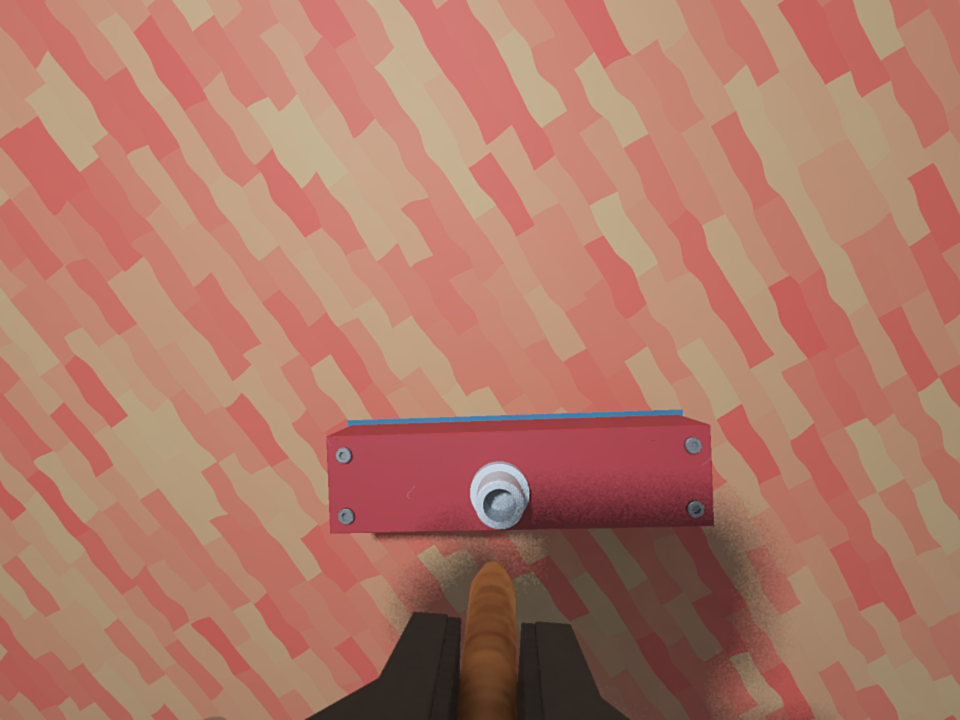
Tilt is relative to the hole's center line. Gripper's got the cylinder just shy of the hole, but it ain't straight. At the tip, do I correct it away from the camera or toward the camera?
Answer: Away
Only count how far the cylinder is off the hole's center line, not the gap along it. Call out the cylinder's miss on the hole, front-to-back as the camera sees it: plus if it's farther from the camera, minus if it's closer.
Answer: +3 mm
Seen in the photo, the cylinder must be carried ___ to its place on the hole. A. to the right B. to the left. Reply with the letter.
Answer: A
